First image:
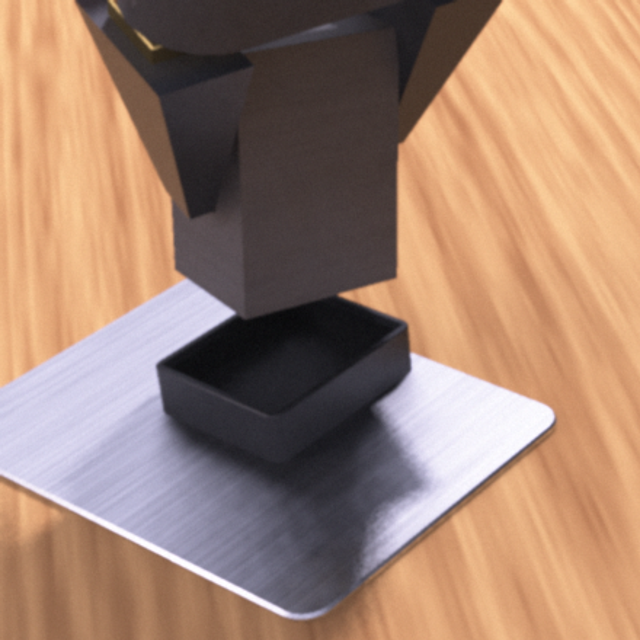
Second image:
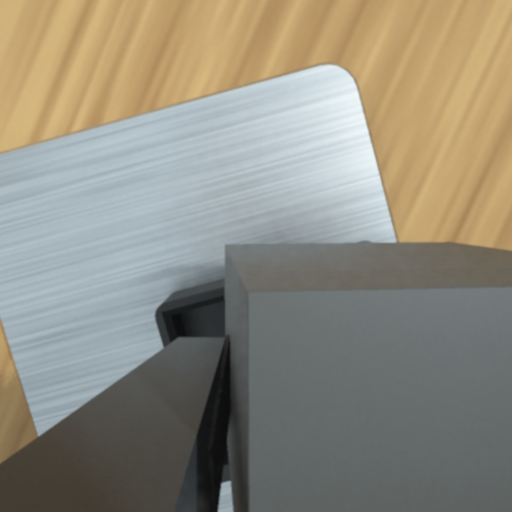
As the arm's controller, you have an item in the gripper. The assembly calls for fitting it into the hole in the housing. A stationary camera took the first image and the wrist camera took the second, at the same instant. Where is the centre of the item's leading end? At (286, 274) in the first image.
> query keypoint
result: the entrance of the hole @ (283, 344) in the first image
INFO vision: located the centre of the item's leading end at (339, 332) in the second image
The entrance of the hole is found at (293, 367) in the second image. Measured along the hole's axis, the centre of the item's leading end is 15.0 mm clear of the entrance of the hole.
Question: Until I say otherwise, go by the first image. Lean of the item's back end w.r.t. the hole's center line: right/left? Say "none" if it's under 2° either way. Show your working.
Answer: Tip at (286, 274)
50 mm back along its center line: (283, 124)
If it were straight, that would be at (268, 131)
The difference has a component of 15.5 px right
At about 3.36 px/mm, that's 15.5 / 3.36 = 4.6 mm
Its back end leans asin(4.6 / 50) = 5° that way, so its tip points left
Answer: right

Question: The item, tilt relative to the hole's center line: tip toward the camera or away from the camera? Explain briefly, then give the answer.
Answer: Tip at (286, 274)
50 mm back along its center line: (283, 124)
If it were straight, that would be at (268, 131)
The difference has a component of 7.1 px away from the camera
At about 1.45 px/mm, that's 7.1 / 1.45 = 4.9 mm
Its back end leans asin(4.9 / 50) = 6° that way, so its tip points toward the camera
Answer: toward

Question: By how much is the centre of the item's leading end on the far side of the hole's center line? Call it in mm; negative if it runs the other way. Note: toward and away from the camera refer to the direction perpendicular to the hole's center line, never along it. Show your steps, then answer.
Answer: The first image: tip at (286, 274), hole at (283, 344)
The second image: tip at (339, 332), hole at (293, 367)
Let g be the gap along the axis, d the offset away from the first image's camera, and s the offset to the right in the first image
s ≈ 3.5 mm
In the first image it looks 21.7 mm out along the axis: 0.85 g + 0.53 d = 21.7
In the second image it looks -8.0 mm out along the axis: 0.29 g - 0.83 d + 0.48 s = -8.0
Solving: g = 15.0 mm, d = 16.9 mm
Answer: 16.9

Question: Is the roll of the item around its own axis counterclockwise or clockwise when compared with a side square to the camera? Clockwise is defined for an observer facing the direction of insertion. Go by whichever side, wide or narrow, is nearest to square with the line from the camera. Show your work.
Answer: Across its tip, its midline runs from (208, 294) to (359, 255)
Square to the camera, that would run from (197, 275) to (373, 273)
So it's rolled about 31° counterclockwise
Answer: counterclockwise

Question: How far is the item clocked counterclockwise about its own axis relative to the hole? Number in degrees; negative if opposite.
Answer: -15

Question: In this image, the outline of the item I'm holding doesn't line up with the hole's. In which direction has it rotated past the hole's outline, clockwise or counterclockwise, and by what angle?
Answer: Clockwise, 15°.

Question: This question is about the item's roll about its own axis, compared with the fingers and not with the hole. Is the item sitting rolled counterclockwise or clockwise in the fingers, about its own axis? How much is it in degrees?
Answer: 0°

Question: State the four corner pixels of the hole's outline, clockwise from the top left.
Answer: (168, 363), (293, 285), (395, 325), (273, 408)

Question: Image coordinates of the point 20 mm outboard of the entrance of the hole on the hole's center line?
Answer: (276, 289)

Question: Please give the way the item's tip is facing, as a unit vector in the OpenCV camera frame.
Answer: [-0.06, 0.89, 0.44]

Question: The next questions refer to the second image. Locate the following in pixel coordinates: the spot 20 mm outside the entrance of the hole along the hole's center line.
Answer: (293, 393)

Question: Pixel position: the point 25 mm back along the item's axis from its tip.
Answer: (366, 357)

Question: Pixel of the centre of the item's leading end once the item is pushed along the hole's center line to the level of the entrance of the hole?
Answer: (334, 318)

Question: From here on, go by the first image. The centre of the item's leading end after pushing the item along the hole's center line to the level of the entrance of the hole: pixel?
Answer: (291, 314)

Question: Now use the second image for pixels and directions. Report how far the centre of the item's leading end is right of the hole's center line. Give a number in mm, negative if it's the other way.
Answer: 13.1

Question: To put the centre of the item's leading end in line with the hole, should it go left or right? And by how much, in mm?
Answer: 13.1 mm left
